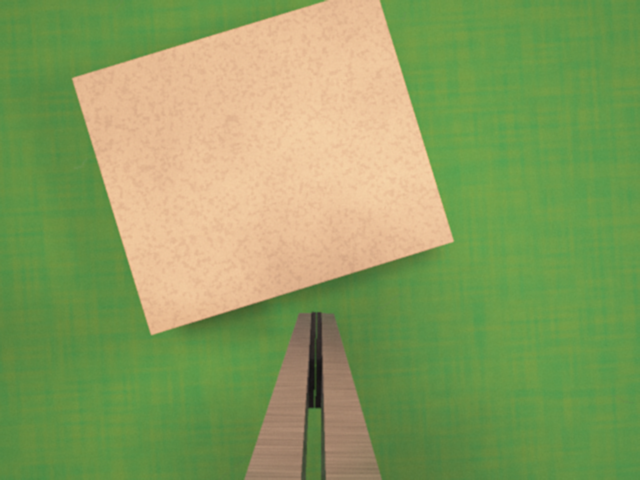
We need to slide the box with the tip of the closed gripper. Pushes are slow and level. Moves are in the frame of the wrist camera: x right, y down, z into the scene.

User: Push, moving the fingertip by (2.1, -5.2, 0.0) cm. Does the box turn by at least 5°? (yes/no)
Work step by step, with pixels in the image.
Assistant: The push goes from (316, 332) to (370, 199).
In the image, it goes mostly up.
The center of mass is at (268, 167).
The push's line passes right of the center of mass.
Pushing up, right of the center of mass, turns it counterclockwise.
Answer: yes
